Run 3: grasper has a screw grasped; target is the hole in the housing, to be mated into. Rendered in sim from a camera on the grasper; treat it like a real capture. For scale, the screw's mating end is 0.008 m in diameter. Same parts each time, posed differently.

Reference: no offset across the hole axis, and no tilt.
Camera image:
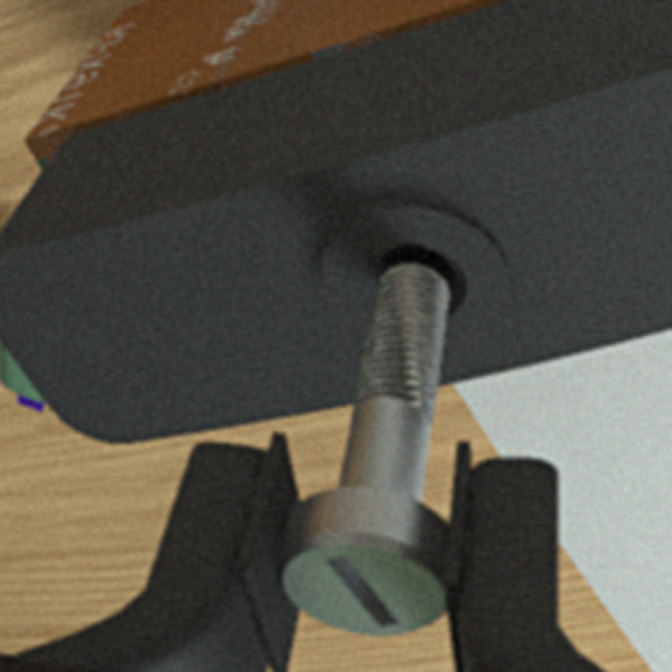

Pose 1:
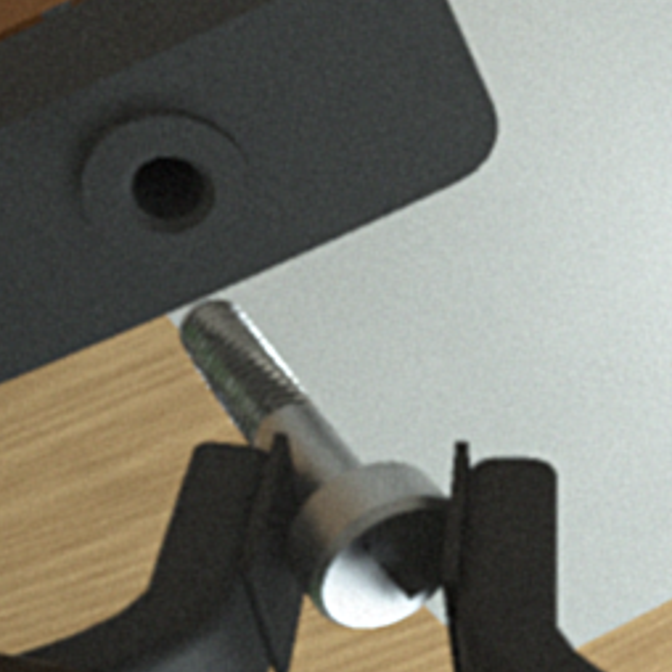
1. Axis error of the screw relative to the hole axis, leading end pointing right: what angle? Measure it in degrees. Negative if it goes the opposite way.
-18
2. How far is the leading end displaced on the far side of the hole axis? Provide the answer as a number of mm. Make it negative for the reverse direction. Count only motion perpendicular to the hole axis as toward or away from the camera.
6.0
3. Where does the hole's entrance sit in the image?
(167, 193)

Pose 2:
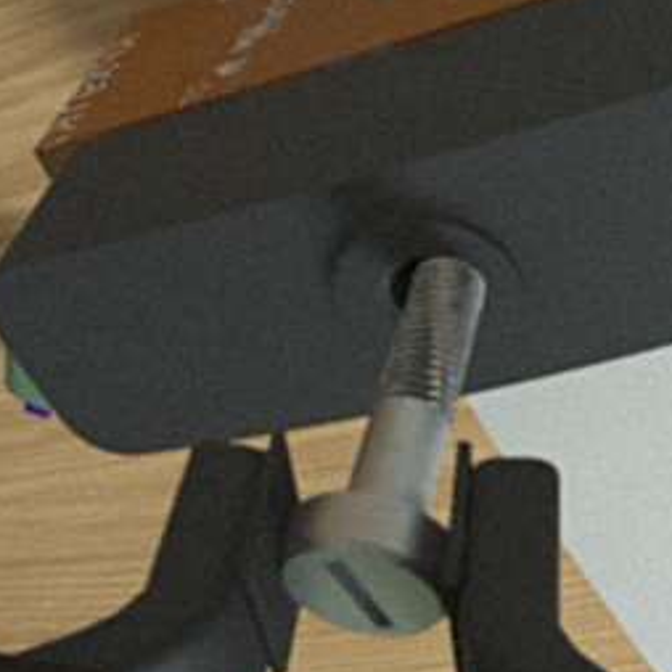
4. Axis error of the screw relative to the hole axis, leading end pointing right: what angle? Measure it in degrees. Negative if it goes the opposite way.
6
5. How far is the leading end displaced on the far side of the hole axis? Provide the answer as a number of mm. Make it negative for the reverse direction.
-3.1
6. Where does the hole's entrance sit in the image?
(428, 297)

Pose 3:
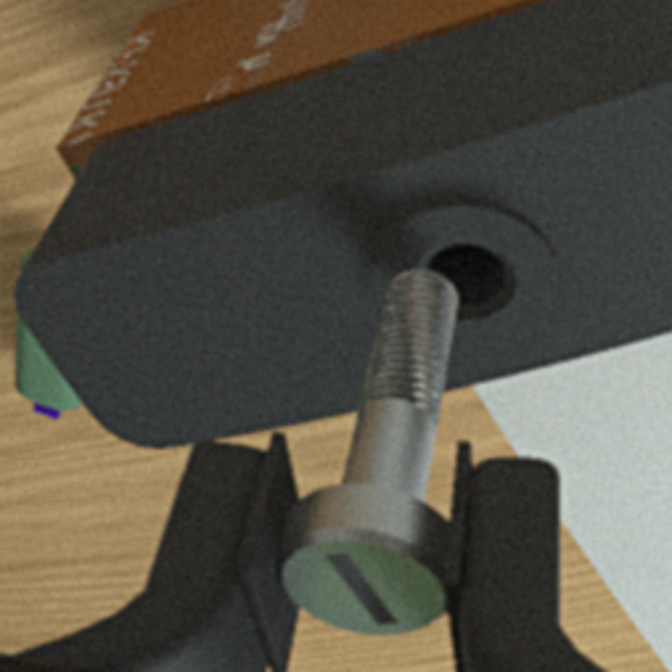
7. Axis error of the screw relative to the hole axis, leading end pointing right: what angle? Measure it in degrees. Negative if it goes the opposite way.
3
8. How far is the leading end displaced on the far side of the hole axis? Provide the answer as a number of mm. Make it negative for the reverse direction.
-0.3
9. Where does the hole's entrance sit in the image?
(465, 281)

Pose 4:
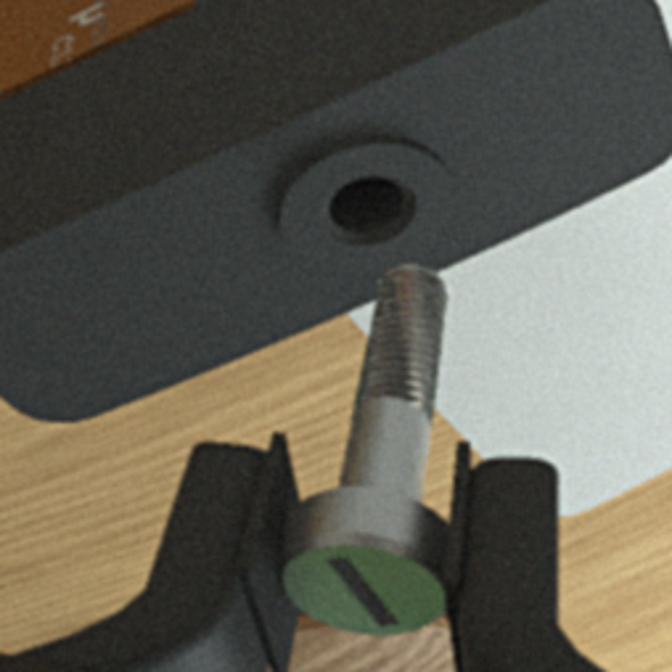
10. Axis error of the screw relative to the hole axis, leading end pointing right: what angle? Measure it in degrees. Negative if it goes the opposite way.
18
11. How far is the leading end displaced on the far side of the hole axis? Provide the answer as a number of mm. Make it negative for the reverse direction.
0.3
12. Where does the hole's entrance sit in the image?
(368, 211)

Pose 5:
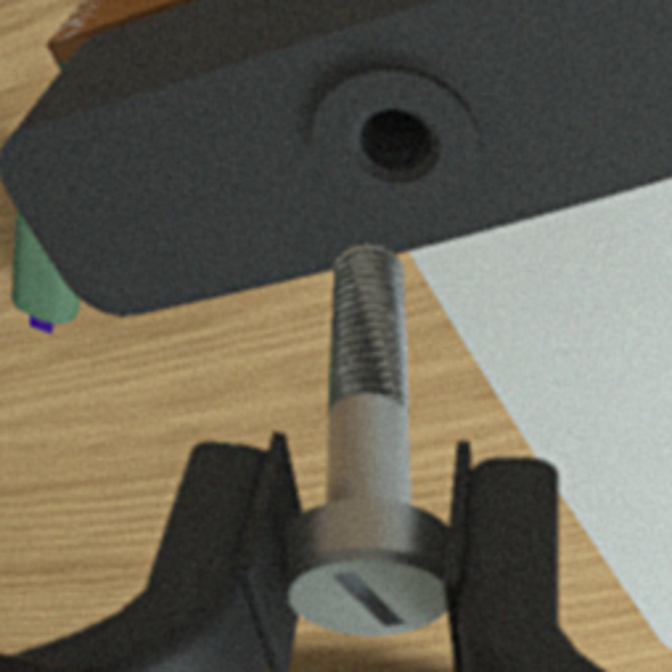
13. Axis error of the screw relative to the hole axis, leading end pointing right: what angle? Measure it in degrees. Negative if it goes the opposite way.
-8
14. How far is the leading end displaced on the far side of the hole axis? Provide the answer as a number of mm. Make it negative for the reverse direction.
1.4
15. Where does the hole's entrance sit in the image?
(394, 145)

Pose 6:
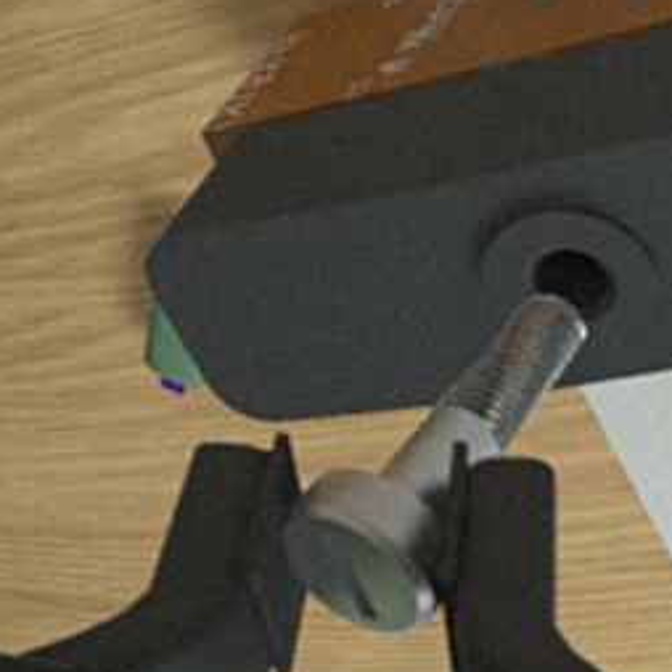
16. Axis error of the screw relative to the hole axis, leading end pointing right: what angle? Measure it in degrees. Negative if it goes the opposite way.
16
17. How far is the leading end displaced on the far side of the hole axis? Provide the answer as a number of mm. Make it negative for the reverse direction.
-3.7
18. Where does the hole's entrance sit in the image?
(568, 285)
